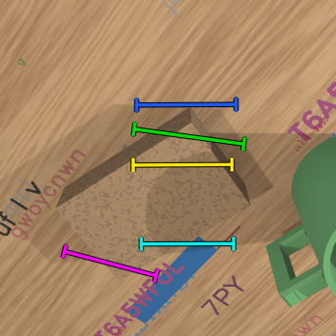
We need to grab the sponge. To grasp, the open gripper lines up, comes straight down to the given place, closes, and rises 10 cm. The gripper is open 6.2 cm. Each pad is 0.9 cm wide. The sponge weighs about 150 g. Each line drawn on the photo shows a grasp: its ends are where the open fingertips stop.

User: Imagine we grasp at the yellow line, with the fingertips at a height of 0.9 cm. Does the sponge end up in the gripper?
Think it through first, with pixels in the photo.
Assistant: Open fingertips: [133, 165] and [231, 164]
Way in: a finger hits the sponge at [130, 183].
Answer: No.
